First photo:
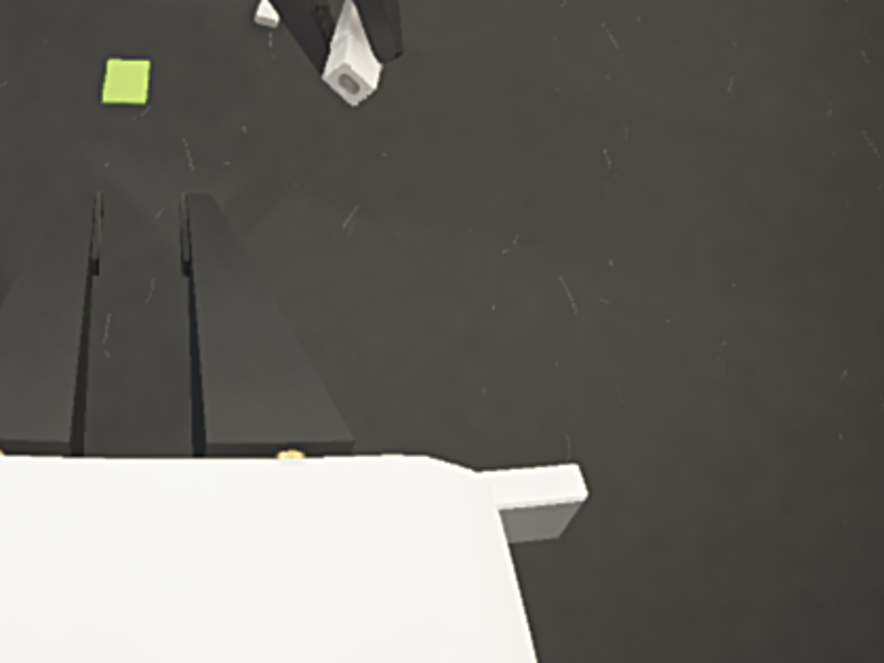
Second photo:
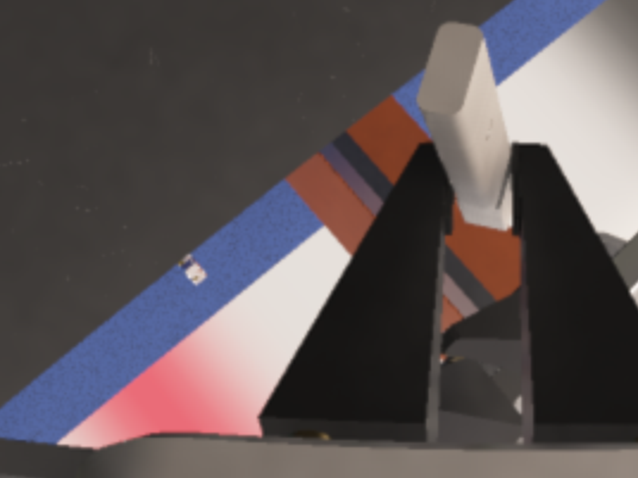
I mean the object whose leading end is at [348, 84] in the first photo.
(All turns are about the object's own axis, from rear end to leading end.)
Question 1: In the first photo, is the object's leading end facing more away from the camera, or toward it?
Toward
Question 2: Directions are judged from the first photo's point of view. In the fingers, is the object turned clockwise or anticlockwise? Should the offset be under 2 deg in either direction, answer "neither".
Anticlockwise
